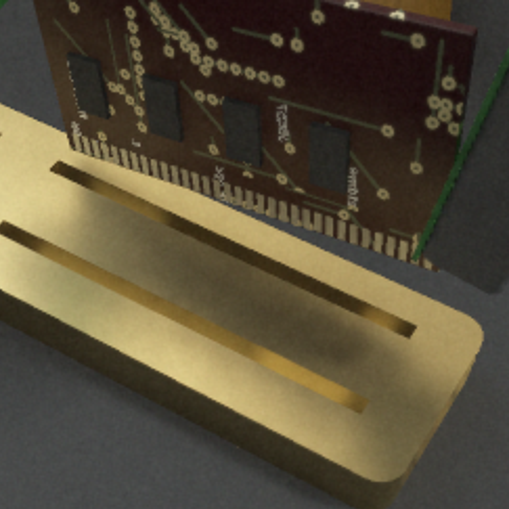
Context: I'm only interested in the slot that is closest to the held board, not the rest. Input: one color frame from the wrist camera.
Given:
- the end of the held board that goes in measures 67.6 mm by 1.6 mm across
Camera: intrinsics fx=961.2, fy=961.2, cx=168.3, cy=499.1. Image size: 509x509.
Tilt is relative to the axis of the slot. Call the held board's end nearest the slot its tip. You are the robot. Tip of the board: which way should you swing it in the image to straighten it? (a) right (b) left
b

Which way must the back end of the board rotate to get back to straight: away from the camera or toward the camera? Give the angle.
Toward the camera, 6°

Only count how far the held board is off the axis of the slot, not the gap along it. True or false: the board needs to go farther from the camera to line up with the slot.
False

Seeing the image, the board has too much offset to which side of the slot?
The right

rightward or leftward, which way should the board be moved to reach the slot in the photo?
leftward

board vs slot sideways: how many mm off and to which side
3 mm, right
